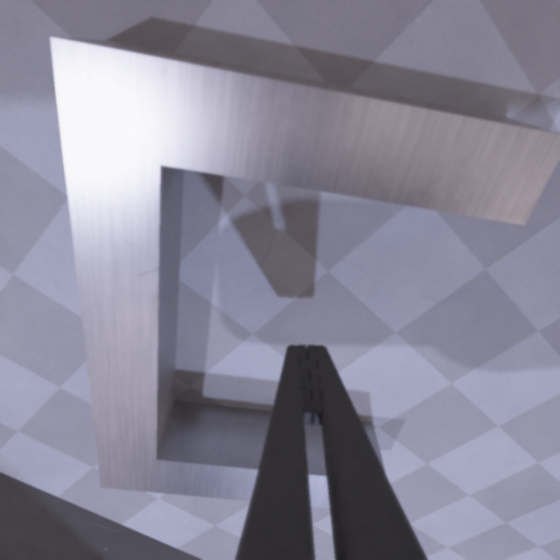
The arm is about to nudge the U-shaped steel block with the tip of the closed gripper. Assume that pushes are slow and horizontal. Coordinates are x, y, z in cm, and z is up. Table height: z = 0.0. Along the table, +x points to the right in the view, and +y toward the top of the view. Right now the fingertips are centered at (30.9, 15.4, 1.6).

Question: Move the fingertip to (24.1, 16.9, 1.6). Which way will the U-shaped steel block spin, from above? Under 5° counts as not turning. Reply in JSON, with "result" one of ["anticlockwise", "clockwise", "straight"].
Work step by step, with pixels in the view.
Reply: The push goes from (306, 350) to (74, 312).
In the view, it goes mostly left.
The center of mass is at (227, 326). Projected to the push's height, it's at (226, 332).
The push's line passes through the center of mass.
Pushing left, through the center of mass, slides it with almost no turn.
Answer: {"result": "straight"}
